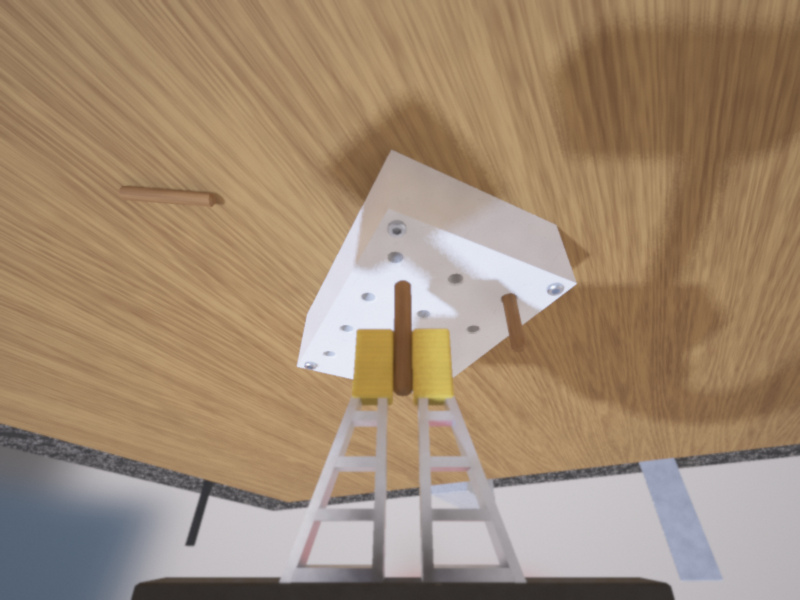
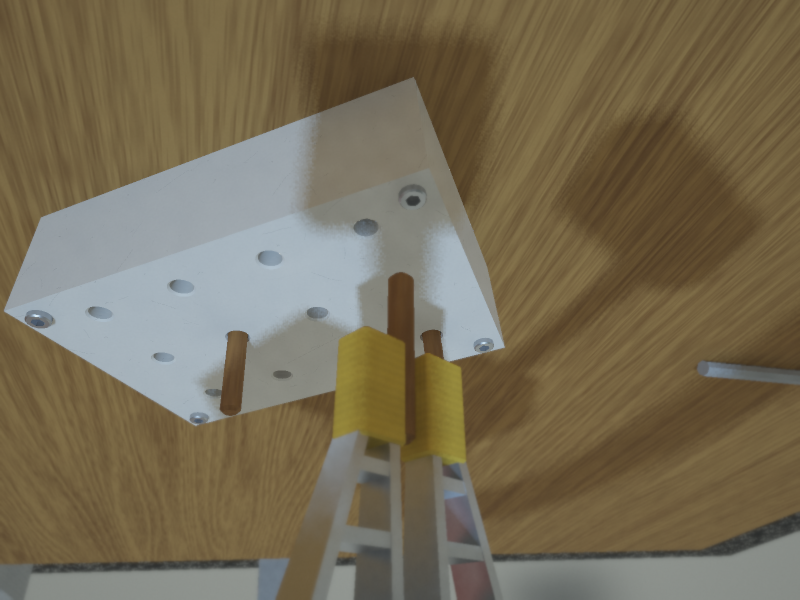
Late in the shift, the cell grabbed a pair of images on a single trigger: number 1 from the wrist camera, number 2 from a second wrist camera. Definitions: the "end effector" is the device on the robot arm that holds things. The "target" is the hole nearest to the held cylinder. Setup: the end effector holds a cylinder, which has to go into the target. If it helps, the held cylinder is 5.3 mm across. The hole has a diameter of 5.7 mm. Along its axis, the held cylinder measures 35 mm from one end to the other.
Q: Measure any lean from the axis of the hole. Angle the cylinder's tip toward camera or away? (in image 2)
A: away

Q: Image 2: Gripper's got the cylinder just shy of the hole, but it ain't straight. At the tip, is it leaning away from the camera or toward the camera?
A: Toward

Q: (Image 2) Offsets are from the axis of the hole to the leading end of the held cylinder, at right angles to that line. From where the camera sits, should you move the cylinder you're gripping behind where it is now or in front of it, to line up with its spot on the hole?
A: Behind

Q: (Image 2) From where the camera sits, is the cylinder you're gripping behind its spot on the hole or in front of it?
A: In front

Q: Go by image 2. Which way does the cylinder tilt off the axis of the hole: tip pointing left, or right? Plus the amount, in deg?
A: 5° right

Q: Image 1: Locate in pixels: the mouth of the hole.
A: (395, 258)

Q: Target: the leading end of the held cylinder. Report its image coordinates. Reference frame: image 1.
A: (402, 282)

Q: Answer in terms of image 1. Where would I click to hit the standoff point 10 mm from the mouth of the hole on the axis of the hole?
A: (394, 280)

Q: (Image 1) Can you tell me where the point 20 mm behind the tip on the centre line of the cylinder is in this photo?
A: (402, 342)

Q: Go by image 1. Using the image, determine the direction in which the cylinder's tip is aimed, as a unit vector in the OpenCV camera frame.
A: [0.00, -0.86, 0.51]

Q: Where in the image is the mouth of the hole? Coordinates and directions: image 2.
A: (366, 229)

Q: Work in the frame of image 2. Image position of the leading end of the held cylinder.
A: (400, 276)

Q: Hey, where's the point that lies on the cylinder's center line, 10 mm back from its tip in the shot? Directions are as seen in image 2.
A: (400, 319)

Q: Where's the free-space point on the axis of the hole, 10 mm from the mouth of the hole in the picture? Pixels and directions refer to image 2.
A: (368, 263)

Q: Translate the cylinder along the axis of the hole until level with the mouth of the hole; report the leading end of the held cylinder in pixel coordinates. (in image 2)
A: (394, 218)

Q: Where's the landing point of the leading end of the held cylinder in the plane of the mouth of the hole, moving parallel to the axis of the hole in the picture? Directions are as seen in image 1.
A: (403, 244)

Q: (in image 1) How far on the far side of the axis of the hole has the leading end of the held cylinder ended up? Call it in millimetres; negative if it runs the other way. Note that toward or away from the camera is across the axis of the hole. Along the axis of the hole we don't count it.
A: -6.6

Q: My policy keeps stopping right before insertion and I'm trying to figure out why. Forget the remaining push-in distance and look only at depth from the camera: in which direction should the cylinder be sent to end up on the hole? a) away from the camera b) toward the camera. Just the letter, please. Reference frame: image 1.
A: a
